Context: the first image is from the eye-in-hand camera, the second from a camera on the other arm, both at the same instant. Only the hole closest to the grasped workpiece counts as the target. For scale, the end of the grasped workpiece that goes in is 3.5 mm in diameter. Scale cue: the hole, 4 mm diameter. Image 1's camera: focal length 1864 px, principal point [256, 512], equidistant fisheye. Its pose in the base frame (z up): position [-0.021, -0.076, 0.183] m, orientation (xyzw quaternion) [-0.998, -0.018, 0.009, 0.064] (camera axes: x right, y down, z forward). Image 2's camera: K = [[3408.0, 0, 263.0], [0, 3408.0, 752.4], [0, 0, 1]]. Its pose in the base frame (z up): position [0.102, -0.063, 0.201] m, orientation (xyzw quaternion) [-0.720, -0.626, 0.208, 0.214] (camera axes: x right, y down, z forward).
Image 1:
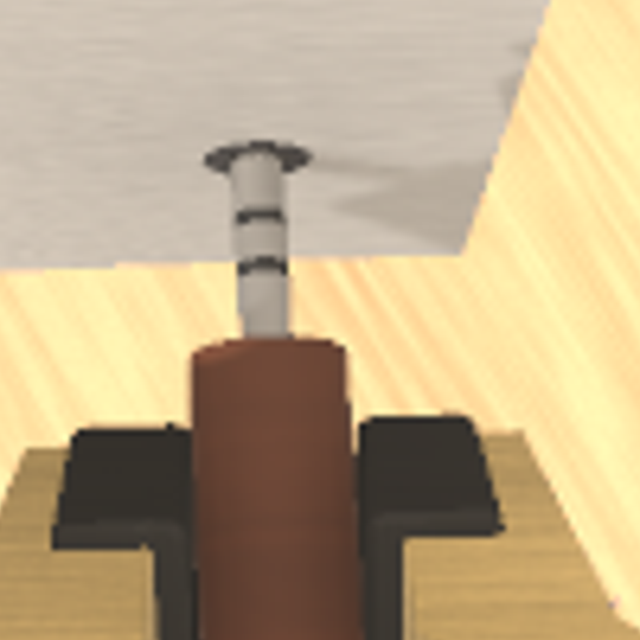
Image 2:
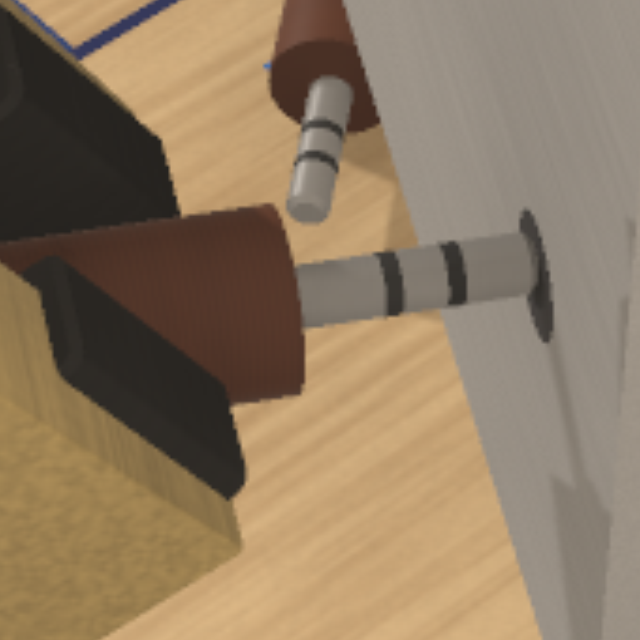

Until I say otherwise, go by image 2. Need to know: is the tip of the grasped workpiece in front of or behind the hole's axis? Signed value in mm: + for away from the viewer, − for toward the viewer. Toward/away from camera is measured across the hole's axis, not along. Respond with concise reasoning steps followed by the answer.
Image 2: tip at [533, 261], hole at [536, 276]
Image 1: tip at [256, 157], hole at [257, 159]
Let g be the gap along the axis, d the offset away from image 2's camera, and s the offset downward in image 2
s ≈ -0.8 mm
In image 2 it looks 0.1 mm out along the axis: 0.98 g + 0.19 d = 0.1
In image 1 it looks -0.1 mm across the axis (right is positive): -0.66 d + 0.75 s = -0.1
Solving: g = 0.2 mm, d = -0.8 mm
=> -0.8
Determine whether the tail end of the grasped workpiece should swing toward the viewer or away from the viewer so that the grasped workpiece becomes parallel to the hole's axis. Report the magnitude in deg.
Away, 3 degrees
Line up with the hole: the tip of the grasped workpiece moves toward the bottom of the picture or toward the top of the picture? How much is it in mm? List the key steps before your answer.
Tip at [533, 261], hole at [536, 276]
Gap along the axis ≈ 0.2 mm
Pushed straight in, it lands at [536, 261]
Its miss has a component of 14.8 px toward the top of the picture
Scale that way ≈ 18.36 px/mm
Offset = 14.8 / 18.36 = 0.8 mm
=> Down, 0.8 mm
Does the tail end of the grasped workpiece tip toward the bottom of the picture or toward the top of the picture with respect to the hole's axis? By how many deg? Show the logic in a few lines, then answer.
Tip at [533, 261]
20 mm back along its center line: [175, 316]
If it were straight, that would be at [174, 323]
The difference has a component of 7.3 px toward the top of the picture
At about 18.64 px/mm, that's 7.3 / 18.64 = 0.4 mm
Its tail end leans asin(0.4 / 20) = 1° that way, so its tip points toward the bottom of the picture
=> Up, 1 degree
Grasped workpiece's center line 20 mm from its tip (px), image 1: [272, 446]
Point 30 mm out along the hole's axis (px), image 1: [273, 601]
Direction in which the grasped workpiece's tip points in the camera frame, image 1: [-0.05, -0.98, 0.18]
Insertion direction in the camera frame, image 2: [0.98, -0.18, 0.09]
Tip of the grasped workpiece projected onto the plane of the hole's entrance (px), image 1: [256, 154]
